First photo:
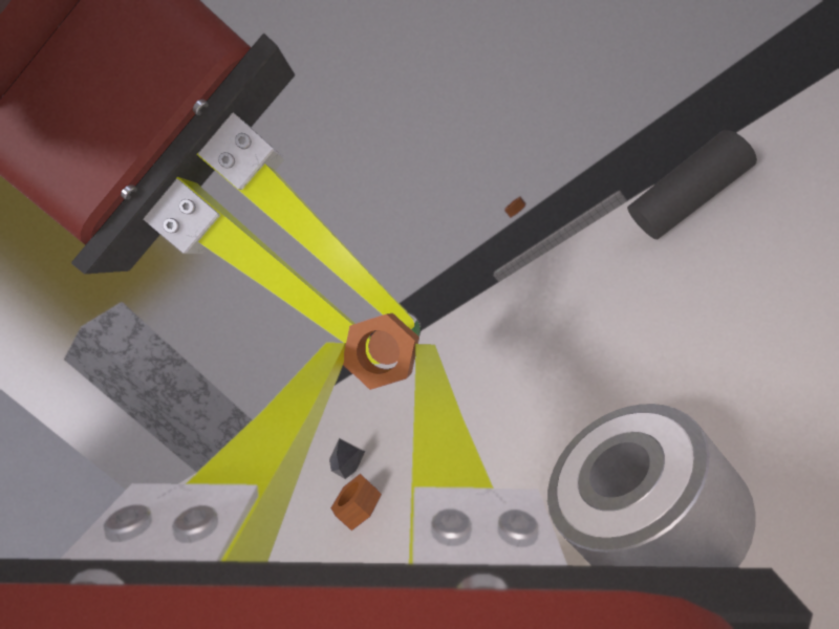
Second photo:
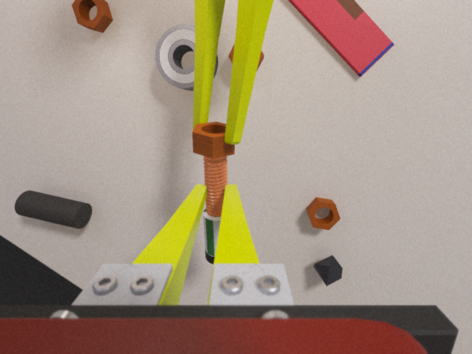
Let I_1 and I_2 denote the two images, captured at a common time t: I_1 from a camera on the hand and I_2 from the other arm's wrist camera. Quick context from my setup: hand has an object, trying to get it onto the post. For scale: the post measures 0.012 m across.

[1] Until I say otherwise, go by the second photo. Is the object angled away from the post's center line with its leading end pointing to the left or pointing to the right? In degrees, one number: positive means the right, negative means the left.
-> -2
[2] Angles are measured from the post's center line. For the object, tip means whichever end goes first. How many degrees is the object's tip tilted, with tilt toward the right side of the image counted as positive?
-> -2°
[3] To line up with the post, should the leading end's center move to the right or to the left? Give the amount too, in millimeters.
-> Right, 0.1 mm
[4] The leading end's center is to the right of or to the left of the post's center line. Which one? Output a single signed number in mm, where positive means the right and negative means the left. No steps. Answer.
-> -0.1
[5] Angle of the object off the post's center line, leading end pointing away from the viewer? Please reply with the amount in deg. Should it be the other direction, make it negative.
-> 5
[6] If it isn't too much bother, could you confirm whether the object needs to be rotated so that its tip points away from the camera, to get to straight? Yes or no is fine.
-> No
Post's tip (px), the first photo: (386, 346)
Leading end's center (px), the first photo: (385, 348)
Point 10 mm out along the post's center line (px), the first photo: (382, 351)
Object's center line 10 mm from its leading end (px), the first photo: (378, 352)
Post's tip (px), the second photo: (215, 156)
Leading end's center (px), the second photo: (214, 149)
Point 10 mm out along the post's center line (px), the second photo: (214, 136)
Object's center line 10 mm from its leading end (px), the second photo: (214, 129)
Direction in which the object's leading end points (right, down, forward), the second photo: [-0.05, 0.88, 0.47]
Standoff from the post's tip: 3.6 mm
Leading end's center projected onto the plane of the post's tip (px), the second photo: (215, 156)
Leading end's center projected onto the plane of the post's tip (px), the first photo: (387, 346)
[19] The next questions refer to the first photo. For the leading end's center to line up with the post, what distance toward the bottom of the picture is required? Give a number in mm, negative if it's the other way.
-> 0.0
